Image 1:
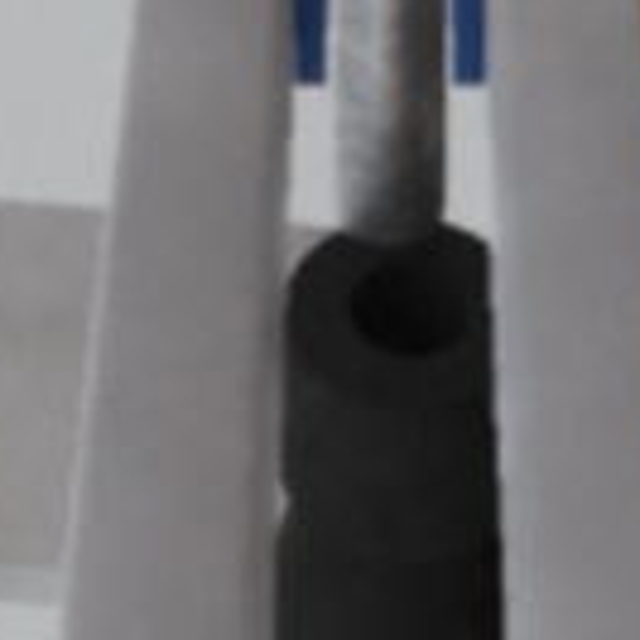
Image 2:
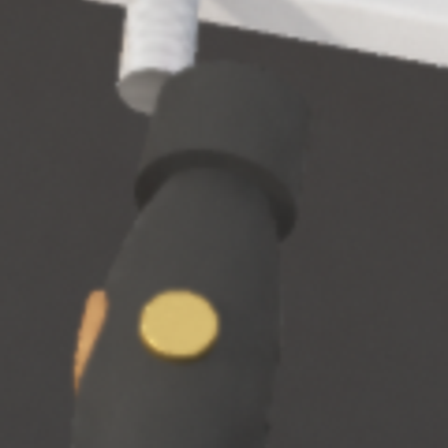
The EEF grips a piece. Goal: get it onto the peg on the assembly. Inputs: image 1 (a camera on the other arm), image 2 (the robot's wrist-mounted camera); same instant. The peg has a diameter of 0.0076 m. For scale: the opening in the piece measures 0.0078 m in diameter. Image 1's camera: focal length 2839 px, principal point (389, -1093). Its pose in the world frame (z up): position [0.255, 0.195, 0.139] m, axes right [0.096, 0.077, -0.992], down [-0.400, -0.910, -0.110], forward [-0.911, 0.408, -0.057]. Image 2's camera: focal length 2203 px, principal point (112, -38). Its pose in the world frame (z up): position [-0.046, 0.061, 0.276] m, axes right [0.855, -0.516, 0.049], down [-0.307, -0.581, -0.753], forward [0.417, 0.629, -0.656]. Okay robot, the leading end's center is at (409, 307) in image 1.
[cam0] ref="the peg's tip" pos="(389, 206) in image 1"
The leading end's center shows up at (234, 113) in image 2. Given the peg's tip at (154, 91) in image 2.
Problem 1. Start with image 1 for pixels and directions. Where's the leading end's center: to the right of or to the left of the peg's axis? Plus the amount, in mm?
right, 1.3 mm

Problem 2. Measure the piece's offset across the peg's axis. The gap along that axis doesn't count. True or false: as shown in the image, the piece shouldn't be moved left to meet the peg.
False

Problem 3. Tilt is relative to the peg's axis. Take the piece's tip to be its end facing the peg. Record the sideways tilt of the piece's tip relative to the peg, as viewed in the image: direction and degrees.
Right, 2.5°

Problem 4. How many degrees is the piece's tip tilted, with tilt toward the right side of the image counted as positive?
2.5°

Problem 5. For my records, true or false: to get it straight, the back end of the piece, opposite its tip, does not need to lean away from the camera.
True

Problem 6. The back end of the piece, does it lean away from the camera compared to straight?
Yes

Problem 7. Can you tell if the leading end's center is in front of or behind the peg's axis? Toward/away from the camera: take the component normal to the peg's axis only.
in front
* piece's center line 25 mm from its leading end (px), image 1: (391, 605)
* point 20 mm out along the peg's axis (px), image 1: (389, 465)
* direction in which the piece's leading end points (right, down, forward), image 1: [0.04, -0.95, -0.32]
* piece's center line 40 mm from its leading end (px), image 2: (163, 442)
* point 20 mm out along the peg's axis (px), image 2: (138, 251)
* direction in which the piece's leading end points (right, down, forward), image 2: [0.20, -0.69, 0.69]
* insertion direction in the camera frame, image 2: [0.09, -0.74, 0.67]
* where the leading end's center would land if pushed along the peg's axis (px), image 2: (235, 104)
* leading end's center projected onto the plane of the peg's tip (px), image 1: (409, 293)

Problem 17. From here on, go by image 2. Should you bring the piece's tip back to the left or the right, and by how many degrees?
The left, 6.3°

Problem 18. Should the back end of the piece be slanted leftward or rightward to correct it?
It should be slanted rightward.
